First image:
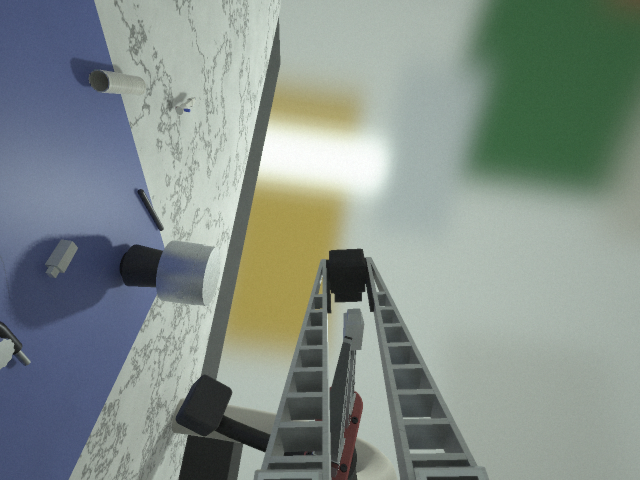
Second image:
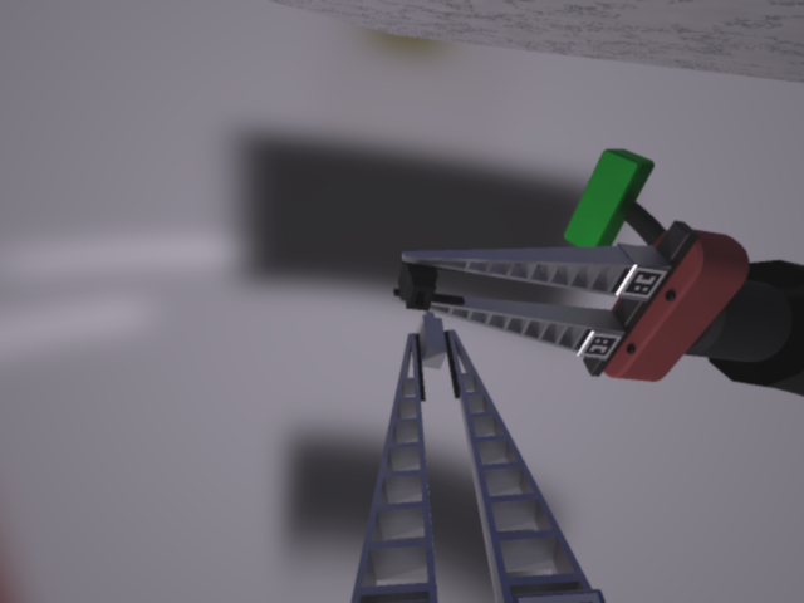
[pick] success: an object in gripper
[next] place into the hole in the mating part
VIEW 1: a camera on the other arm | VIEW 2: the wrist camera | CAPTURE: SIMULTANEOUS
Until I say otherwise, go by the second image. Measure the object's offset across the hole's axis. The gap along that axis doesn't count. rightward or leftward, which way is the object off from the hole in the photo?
rightward
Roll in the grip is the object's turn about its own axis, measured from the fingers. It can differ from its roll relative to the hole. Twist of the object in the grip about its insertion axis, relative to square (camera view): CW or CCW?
CW
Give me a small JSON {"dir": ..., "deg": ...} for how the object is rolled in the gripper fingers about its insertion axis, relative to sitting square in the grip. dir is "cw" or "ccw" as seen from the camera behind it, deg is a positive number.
{"dir": "cw", "deg": 21}
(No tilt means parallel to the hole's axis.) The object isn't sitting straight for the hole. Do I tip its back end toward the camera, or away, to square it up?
Away
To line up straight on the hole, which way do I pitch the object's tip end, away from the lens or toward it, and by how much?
Toward the lens, 4°
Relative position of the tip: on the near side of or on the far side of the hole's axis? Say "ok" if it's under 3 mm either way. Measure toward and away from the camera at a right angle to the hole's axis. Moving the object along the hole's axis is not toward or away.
far side
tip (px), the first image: (354, 311)
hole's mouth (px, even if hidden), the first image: (347, 295)
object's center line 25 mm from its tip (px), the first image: (352, 343)
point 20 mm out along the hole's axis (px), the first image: (348, 324)
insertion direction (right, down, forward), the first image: [-0.07, -0.84, -0.53]
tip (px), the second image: (427, 317)
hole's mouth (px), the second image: (421, 298)
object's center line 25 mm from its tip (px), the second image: (433, 358)
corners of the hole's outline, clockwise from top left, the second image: (417, 291), (428, 292), (424, 306), (413, 305)
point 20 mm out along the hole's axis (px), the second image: (426, 331)
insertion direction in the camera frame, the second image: [-0.07, -0.63, 0.77]
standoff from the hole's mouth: 0.82 cm
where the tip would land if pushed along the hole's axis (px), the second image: (425, 304)
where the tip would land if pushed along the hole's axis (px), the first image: (354, 298)
